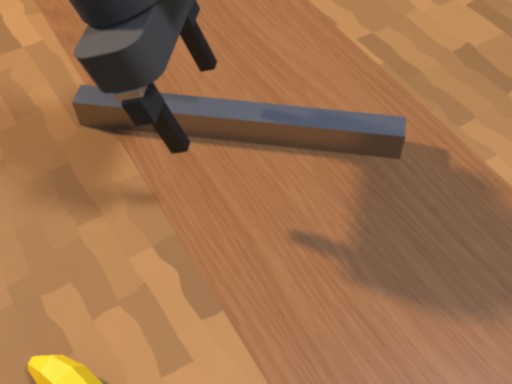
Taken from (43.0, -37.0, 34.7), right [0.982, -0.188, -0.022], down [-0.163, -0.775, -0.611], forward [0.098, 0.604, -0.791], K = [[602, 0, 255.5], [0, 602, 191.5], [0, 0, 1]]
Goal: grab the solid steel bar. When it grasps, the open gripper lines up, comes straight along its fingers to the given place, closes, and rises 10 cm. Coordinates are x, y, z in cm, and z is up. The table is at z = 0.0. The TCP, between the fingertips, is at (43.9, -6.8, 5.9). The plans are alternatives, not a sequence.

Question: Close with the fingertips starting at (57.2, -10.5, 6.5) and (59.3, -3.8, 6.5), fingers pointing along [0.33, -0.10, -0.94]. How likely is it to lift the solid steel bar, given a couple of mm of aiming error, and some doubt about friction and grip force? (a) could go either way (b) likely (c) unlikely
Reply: c

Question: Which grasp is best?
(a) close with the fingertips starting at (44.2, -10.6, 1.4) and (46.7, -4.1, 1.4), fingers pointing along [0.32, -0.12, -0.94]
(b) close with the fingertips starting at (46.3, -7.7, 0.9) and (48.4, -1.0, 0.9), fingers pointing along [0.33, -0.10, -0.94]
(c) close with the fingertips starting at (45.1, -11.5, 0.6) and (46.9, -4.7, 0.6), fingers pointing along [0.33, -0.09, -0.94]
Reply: (b)

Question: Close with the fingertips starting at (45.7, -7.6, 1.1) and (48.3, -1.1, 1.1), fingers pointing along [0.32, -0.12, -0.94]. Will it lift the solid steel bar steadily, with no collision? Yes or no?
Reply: Yes

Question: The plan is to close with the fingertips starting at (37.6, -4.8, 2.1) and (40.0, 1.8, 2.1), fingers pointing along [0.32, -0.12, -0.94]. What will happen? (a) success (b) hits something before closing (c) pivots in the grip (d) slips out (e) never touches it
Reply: c

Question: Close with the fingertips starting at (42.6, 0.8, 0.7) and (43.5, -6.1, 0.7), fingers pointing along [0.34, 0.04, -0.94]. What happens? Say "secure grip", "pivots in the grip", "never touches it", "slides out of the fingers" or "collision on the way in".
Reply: pivots in the grip

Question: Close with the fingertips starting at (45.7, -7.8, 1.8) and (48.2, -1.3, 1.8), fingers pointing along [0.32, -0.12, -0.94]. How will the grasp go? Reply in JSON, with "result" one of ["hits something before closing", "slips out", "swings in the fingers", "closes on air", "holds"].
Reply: {"result": "holds"}
